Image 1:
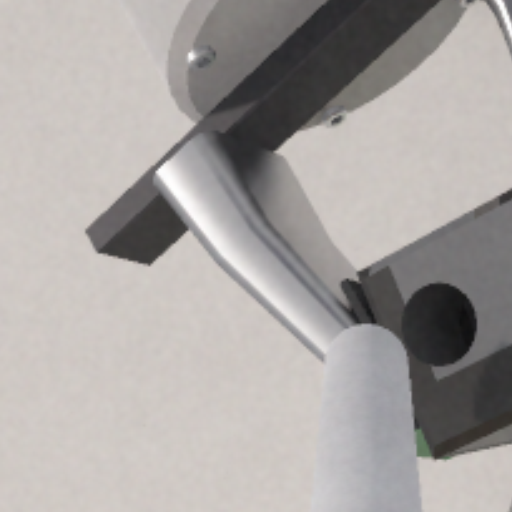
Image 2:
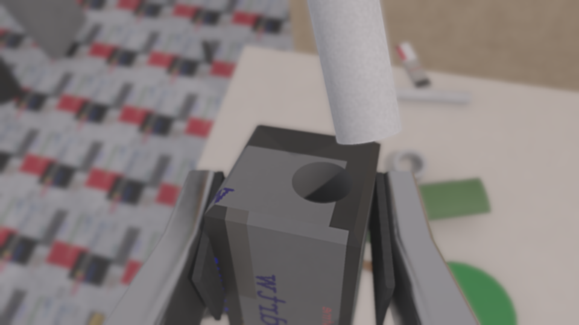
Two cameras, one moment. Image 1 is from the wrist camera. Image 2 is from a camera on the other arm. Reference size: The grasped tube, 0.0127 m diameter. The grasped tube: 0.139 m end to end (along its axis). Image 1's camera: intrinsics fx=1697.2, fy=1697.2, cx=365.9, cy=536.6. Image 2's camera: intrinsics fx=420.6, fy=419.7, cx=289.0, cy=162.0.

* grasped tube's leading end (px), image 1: (366, 365)
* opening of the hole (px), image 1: (438, 324)
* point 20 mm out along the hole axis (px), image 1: (381, 327)
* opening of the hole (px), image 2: (322, 181)
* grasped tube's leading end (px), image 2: (369, 134)
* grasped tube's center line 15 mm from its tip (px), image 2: (354, 57)
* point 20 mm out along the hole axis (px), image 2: (325, 101)
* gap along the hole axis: 12.0 mm
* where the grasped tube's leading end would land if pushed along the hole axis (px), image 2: (363, 180)
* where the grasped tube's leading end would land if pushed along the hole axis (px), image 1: (401, 362)

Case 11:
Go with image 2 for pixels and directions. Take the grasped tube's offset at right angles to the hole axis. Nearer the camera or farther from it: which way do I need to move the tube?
Nearer the camera.

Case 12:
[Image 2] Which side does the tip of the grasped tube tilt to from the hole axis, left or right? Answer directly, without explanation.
right

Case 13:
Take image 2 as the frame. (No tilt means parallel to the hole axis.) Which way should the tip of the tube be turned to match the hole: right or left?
Left

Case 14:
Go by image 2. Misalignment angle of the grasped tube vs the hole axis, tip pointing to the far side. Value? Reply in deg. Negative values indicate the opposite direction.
-25

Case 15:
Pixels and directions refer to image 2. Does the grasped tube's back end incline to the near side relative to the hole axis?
no

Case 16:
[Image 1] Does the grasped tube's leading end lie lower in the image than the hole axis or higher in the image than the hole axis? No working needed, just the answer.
lower
